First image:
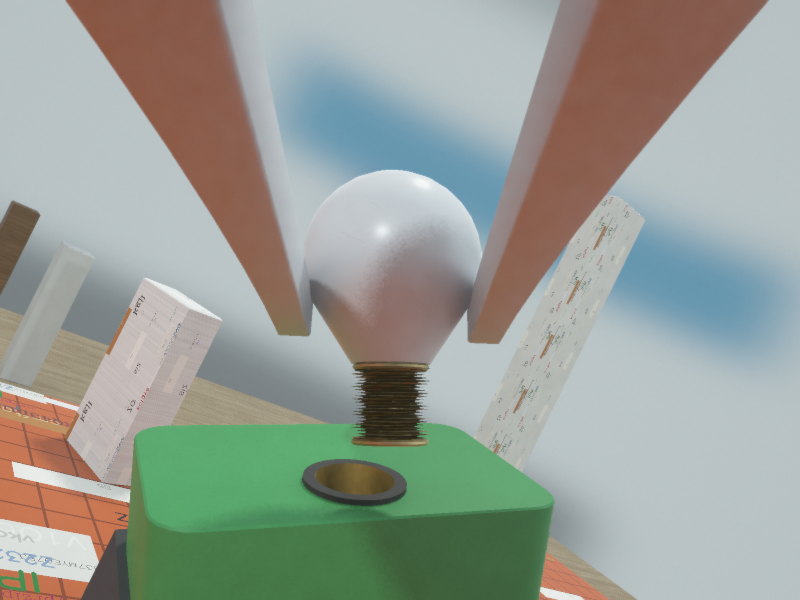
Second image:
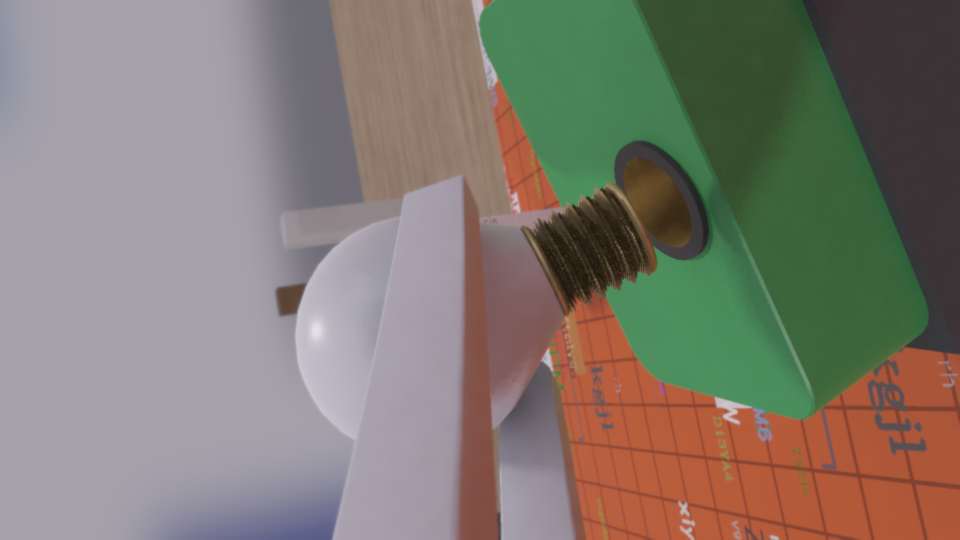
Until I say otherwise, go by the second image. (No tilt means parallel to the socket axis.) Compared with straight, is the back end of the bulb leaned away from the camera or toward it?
Away from the camera
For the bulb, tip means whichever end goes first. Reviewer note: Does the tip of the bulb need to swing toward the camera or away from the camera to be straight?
The tip needs to swing 17° away from the camera.
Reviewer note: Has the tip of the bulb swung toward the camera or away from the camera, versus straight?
The tip has swung 17° toward the camera.
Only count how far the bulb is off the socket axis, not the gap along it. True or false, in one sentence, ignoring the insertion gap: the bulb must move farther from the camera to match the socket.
True, it must move farther from the camera.
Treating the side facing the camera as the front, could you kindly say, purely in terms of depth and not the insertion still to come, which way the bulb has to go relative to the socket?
Toward the back
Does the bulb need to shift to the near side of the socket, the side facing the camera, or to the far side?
far
